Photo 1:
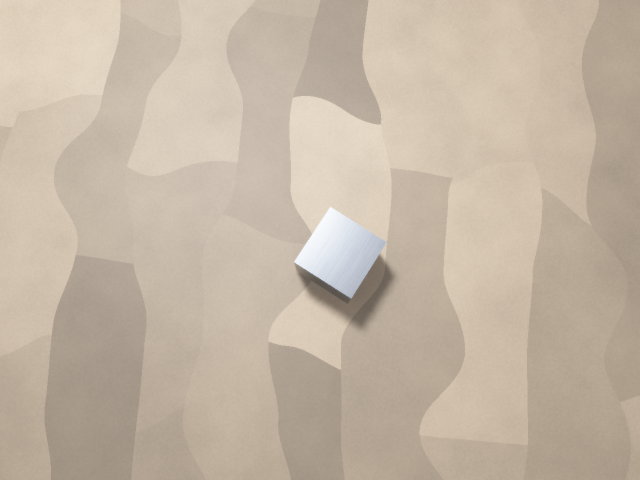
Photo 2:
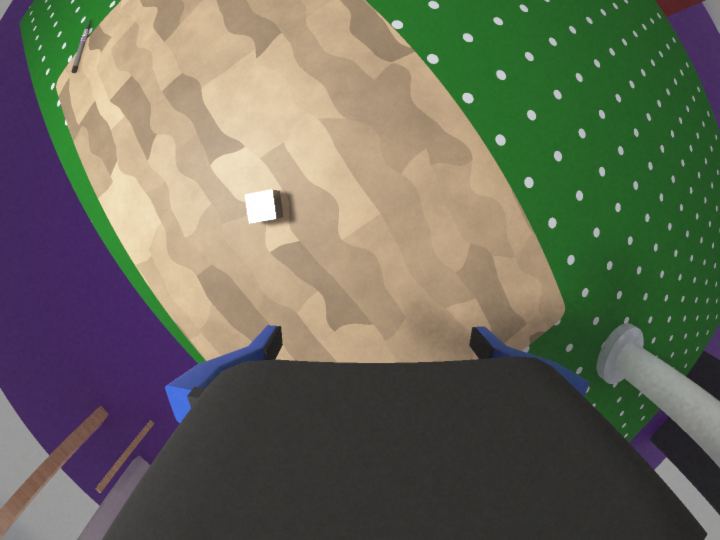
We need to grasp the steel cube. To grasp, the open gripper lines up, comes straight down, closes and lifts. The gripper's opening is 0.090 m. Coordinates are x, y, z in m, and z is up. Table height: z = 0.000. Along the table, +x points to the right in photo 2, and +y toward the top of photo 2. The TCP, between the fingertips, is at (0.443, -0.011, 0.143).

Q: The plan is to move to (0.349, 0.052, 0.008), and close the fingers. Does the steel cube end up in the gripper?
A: Yes.

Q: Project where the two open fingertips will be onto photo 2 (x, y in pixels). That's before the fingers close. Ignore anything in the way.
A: (220, 205) and (313, 202)

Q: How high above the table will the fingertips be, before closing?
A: 0.008 m

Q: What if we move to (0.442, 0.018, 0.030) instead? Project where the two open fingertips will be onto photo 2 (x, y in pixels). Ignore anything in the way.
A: (313, 242) and (423, 244)

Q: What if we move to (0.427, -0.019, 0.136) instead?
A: (258, 342) and (434, 345)

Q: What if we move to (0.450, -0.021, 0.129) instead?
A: (303, 341) and (471, 341)

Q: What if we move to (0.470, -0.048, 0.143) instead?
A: (342, 400) and (504, 392)
